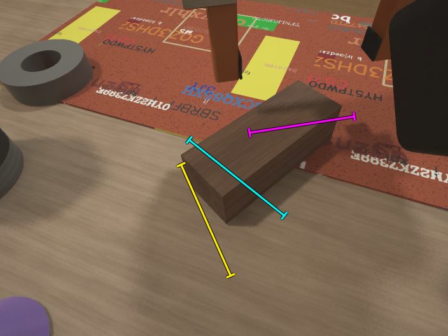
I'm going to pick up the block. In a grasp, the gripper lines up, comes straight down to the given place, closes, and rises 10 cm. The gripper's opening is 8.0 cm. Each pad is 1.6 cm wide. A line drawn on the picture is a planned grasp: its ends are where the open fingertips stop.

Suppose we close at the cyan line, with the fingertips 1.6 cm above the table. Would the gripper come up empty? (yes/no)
no
